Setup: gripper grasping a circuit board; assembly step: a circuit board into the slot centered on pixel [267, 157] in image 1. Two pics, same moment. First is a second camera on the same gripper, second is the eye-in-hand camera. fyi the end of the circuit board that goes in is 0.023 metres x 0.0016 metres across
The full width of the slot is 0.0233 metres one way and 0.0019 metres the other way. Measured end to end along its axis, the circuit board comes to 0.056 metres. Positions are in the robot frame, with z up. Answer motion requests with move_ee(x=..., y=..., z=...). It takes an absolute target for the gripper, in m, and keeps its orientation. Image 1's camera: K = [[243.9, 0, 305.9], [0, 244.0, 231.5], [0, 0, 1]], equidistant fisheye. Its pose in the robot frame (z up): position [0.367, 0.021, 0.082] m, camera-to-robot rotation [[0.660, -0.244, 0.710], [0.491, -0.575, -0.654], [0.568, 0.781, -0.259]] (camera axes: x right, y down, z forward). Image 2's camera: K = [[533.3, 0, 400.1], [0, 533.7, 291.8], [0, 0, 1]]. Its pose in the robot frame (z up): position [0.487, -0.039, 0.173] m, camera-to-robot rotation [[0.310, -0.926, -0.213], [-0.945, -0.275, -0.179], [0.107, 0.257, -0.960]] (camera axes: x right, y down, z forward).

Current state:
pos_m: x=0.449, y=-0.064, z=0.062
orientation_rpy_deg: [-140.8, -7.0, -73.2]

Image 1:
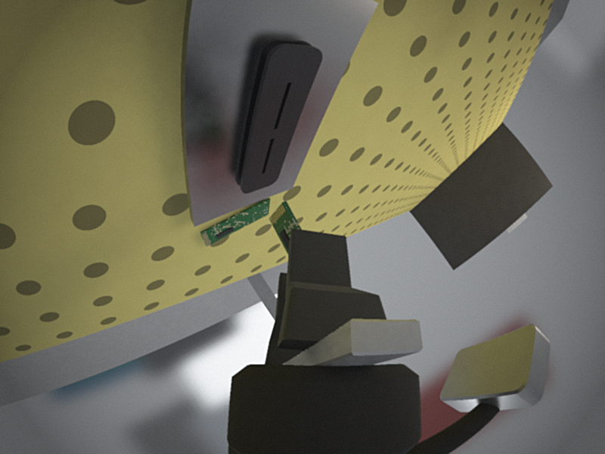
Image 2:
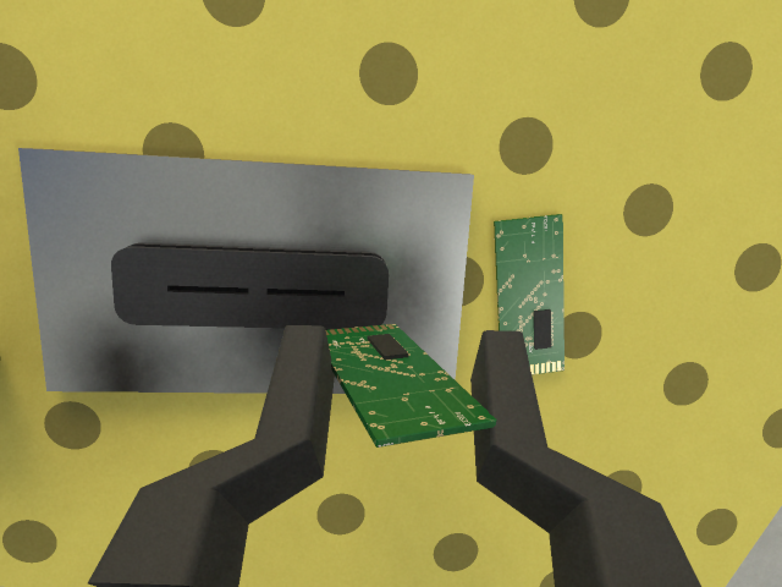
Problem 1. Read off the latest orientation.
[-140.8, -7.0, -73.2]

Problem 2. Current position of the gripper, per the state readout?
x=0.449, y=-0.064, z=0.062
